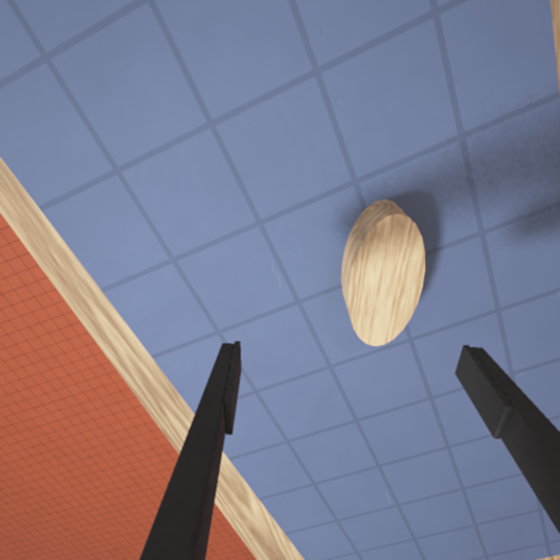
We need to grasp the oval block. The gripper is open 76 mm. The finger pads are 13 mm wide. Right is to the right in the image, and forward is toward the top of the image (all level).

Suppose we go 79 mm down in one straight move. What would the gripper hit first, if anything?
The oval block
